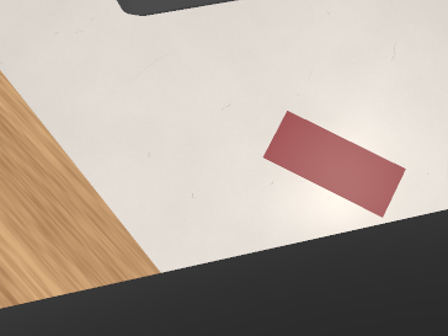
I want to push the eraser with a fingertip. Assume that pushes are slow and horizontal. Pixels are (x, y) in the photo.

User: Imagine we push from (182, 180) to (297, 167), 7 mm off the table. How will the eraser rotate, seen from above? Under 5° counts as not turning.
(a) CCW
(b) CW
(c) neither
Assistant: b
